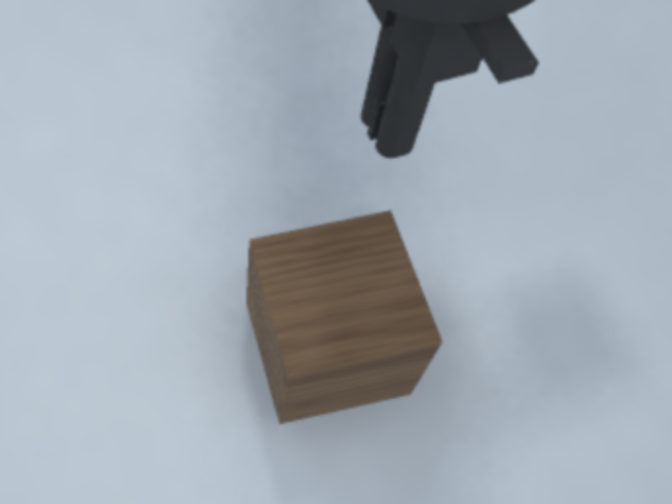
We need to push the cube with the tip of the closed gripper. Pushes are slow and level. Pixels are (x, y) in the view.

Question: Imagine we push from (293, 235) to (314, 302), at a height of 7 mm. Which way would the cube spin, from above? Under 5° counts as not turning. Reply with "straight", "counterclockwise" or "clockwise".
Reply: straight

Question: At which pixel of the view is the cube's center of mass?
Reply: (333, 320)

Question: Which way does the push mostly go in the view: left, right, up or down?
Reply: down
